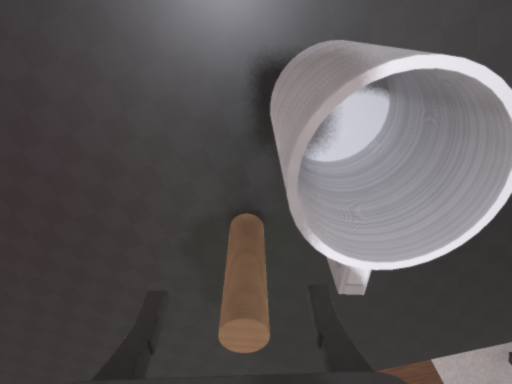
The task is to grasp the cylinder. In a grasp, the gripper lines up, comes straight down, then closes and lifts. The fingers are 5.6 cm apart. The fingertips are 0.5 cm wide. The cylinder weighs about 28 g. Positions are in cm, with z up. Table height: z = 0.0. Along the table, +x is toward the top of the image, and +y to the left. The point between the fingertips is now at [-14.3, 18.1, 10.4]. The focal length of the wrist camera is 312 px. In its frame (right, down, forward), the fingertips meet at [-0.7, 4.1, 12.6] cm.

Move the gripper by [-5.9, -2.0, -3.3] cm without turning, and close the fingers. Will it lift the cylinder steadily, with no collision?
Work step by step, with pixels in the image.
Open fingertips: [229, 326] and [324, 322]
Their height above the table: 7.1 cm
Way in: clear.
Between the pads: nothing. They close 0.5 cm to the side of it.
Answer: No

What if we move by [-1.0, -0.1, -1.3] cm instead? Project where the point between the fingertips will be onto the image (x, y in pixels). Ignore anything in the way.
[242, 288]

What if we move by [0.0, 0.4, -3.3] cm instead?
[232, 244]

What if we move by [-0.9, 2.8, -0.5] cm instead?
[174, 301]

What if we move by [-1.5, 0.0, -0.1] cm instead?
[239, 317]

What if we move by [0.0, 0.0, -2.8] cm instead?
[240, 250]

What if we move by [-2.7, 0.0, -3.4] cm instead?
[242, 283]

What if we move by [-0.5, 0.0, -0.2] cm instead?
[238, 297]

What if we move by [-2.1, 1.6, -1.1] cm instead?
[206, 309]
